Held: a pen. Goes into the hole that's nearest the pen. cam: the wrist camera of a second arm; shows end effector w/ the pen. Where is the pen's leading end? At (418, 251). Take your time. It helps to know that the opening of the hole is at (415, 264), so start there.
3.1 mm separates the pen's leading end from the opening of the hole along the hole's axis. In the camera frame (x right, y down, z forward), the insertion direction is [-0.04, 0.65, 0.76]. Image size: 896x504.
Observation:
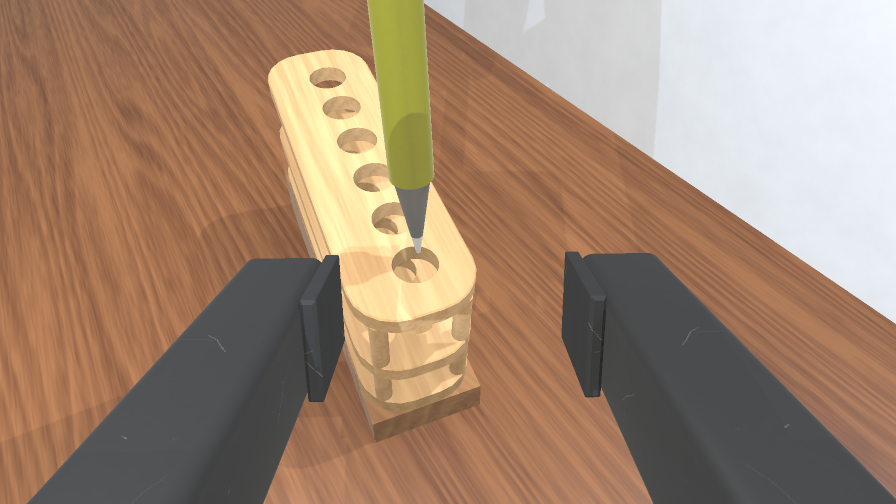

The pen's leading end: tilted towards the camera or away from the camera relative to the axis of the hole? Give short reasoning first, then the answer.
If it were straight, the pen would be seen about 40° from end-on
It's seen about 47° from end-on
Its tail end leans 47 - 40 = 7° away from the camera, so its leading end points towards the camera
Final answer: towards
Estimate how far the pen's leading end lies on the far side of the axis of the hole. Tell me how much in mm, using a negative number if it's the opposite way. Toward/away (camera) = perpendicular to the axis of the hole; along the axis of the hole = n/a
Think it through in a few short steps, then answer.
Leading end at (418, 251), hole at (415, 264)
Gap along the axis ≈ 3.1 mm
Pushed straight in, it lands at (418, 259)
Its miss has a component of 4.7 px away from the camera
Scale that way ≈ 2.99 px/mm
Offset = 4.7 / 2.99 = 1.6 mm
Final answer: 1.6
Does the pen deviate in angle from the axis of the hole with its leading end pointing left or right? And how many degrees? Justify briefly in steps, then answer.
Leading end at (418, 251)
50 mm back along its center line: (402, 74)
If it were straight, that would be at (417, 90)
The difference has a component of 15.3 px left
At about 4.99 px/mm, that's 15.3 / 4.99 = 3.1 mm
Its tail end leans asin(3.1 / 50) = 4° that way, so its leading end points right
Final answer: 4 degrees right
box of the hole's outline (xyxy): [391, 246, 439, 283]
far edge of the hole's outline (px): (415, 246)
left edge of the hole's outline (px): (391, 264)
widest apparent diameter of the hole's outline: 47 px
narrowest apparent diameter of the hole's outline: 37 px
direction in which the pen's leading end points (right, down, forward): [0.03, 0.74, 0.68]
